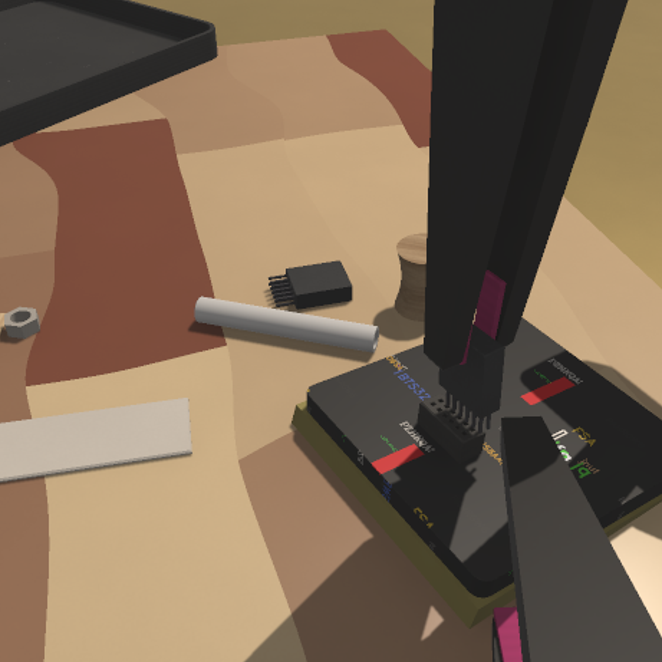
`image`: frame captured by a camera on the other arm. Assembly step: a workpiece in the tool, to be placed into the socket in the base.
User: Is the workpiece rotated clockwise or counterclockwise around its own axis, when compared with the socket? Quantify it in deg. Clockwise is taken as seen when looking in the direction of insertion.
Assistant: 0.6 degrees clockwise

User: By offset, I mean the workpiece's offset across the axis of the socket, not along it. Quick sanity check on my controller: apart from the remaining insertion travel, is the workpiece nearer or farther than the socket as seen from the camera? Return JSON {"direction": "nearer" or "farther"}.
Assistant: {"direction": "nearer"}

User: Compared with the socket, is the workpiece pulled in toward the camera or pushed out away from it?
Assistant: Pulled in

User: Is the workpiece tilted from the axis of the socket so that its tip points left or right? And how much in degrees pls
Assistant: 5.5 degrees right

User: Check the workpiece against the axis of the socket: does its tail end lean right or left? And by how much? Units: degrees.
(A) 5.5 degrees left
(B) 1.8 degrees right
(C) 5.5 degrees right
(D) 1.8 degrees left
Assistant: A

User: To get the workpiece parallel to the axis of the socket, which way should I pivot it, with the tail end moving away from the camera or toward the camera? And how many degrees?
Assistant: 2.0 degrees away

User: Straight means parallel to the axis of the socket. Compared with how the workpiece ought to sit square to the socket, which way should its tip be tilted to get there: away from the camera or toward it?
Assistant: Toward it

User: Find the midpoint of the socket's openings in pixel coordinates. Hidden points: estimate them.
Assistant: (452, 416)

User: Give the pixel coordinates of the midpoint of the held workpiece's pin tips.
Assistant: (467, 416)

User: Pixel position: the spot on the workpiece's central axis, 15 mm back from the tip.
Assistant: (470, 370)

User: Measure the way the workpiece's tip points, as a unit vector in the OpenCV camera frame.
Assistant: [0.03, 0.80, 0.60]

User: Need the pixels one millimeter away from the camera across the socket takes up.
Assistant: 2.6

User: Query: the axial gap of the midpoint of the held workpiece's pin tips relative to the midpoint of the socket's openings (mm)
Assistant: 2.0

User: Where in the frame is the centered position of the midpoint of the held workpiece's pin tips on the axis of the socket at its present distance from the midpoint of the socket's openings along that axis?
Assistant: (453, 410)

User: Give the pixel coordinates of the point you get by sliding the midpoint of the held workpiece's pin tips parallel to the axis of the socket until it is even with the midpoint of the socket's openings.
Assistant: (466, 422)
